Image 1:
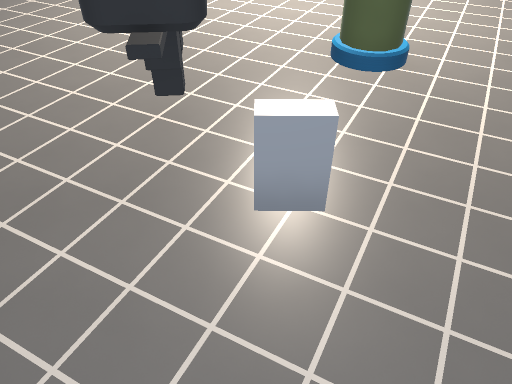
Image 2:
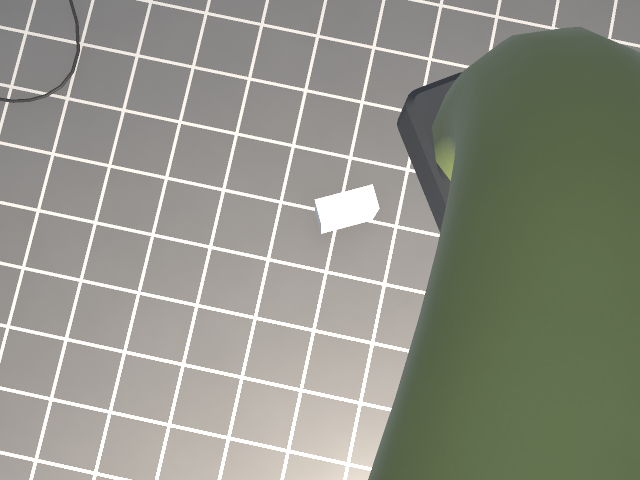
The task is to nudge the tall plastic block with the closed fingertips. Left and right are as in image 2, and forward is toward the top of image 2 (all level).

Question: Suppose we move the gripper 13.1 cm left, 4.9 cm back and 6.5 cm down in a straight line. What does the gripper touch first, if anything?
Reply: The tall plastic block
